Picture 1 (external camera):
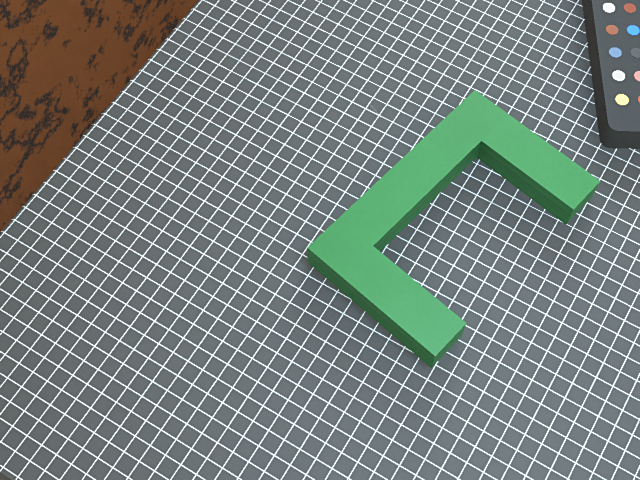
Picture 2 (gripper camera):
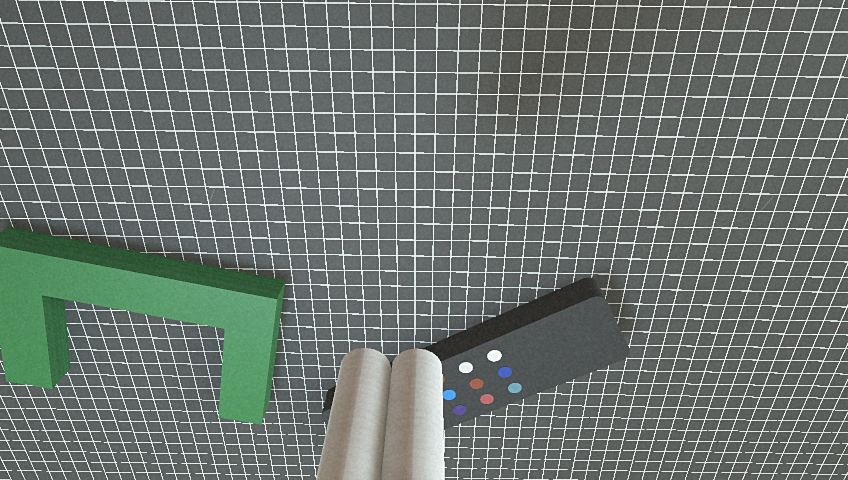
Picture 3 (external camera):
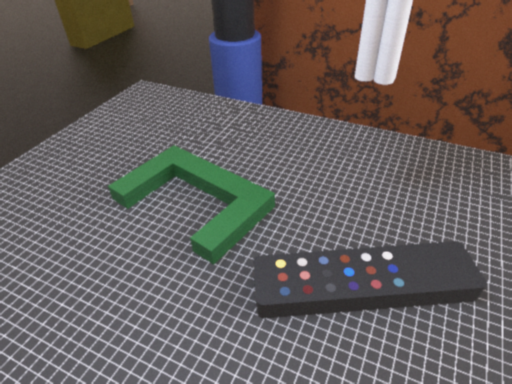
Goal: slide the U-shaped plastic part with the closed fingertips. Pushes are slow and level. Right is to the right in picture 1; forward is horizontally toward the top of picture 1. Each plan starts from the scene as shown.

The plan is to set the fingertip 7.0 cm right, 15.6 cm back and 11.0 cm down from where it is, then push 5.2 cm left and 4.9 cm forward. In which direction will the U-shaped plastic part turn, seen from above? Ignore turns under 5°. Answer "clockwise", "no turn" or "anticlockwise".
anticlockwise

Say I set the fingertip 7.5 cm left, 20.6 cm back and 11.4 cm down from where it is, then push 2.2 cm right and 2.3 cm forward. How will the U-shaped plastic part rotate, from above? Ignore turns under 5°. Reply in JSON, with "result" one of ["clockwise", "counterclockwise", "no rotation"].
{"result": "no rotation"}

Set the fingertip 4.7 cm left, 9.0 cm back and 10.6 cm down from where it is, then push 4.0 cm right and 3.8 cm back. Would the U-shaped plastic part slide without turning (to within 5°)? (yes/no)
no

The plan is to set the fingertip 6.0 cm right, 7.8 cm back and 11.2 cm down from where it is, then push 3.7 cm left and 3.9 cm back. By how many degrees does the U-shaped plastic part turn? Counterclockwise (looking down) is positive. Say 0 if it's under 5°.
0

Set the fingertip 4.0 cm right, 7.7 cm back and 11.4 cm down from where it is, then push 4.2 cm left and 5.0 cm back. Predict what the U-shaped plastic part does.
It slides along with almost no turn.

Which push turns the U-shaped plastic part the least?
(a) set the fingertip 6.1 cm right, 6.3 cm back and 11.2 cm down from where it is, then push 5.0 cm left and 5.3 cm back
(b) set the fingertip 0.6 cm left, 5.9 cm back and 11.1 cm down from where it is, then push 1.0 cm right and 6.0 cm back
(a)

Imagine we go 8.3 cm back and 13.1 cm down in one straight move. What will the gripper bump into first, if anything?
The U-shaped plastic part
